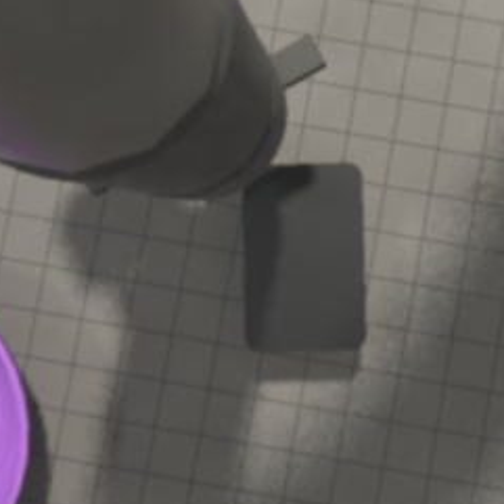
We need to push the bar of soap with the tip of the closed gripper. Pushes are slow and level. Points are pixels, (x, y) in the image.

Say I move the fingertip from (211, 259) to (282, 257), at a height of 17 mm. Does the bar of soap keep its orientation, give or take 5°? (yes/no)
yes

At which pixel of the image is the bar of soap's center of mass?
(306, 255)

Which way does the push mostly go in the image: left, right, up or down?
right
